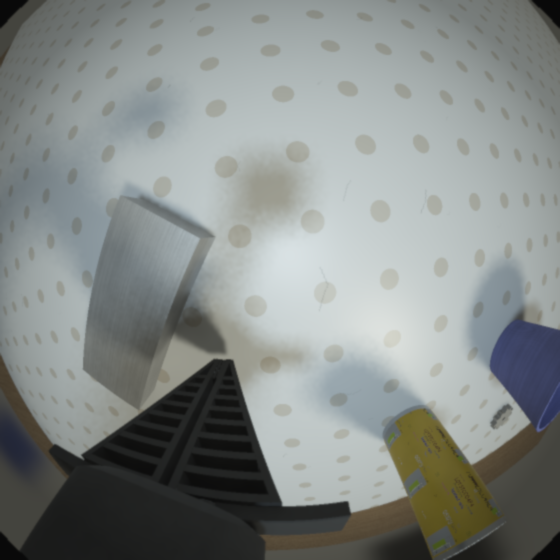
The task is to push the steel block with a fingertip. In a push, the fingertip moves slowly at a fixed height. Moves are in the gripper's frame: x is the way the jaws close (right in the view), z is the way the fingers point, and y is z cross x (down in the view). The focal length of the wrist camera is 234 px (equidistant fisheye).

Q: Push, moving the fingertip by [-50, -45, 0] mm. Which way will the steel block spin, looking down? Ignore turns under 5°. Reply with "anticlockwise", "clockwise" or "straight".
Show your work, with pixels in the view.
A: The push goes from [224, 365] to [142, 297].
In the view, it goes mostly left.
The center of mass is at [132, 313].
The push's line passes above the center of mass.
Pushing left, above the center of mass, turns it counterclockwise.
Answer: anticlockwise
